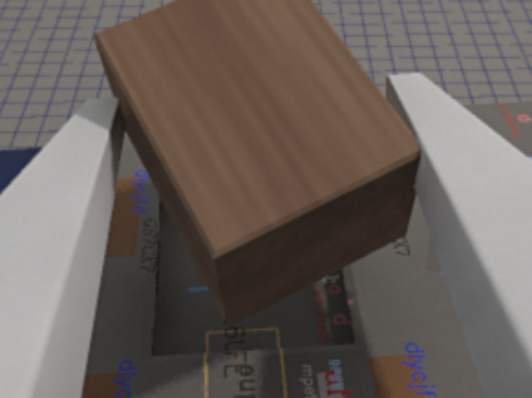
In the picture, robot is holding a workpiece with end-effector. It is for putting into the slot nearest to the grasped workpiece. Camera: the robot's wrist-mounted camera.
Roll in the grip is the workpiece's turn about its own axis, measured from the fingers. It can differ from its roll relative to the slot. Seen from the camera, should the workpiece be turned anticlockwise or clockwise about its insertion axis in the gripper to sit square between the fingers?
Clockwise
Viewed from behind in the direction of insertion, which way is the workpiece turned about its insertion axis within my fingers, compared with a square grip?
Anticlockwise
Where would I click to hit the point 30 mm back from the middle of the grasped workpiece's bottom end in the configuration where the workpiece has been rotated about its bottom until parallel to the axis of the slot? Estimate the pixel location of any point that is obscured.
[254, 62]
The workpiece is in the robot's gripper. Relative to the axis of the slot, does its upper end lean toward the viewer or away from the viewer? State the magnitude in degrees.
Toward, 19°
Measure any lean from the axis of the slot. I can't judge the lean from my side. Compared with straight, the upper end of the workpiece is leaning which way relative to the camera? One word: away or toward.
toward
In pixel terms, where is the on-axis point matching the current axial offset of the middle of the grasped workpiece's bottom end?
[244, 181]
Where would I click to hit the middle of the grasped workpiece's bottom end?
[257, 179]
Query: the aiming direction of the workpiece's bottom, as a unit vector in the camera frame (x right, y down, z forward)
[0.05, 0.54, 0.84]
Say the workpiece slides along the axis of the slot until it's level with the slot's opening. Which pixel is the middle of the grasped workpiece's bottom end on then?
[259, 248]
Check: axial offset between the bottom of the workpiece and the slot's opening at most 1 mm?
No
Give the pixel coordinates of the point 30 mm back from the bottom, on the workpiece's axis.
[250, 99]
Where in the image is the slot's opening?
[247, 249]
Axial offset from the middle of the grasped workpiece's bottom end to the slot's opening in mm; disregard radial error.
20.9 mm
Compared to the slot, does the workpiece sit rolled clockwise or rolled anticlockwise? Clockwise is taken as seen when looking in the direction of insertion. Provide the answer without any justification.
Anticlockwise
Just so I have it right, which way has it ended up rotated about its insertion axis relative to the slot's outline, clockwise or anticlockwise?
Anticlockwise
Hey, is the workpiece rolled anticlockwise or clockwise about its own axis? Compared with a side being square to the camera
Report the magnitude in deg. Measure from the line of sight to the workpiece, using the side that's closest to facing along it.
Anticlockwise, 23°
